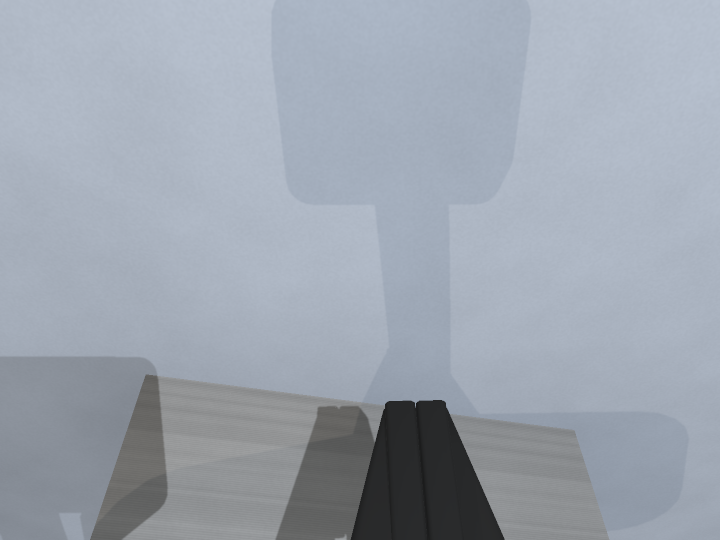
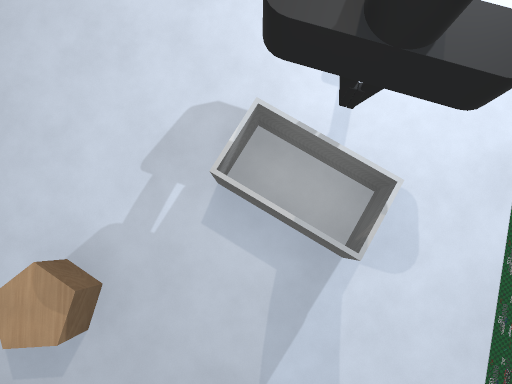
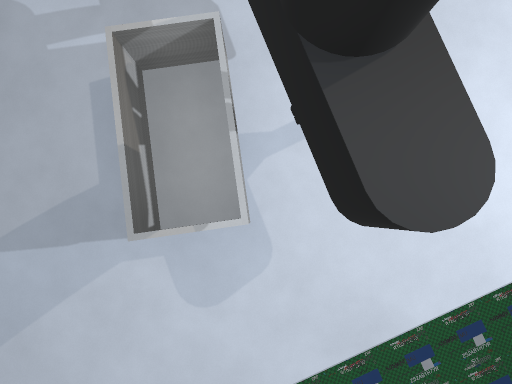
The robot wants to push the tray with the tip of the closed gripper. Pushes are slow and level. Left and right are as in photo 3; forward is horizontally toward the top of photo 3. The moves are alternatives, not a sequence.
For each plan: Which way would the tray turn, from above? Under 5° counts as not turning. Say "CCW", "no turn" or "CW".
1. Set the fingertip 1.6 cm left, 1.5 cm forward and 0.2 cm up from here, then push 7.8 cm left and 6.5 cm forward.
CCW
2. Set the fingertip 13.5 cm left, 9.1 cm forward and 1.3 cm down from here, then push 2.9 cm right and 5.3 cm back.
no turn
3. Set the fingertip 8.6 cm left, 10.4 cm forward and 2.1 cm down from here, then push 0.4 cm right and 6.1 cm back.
no turn
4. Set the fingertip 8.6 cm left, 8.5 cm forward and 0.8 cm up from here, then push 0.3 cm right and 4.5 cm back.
no turn
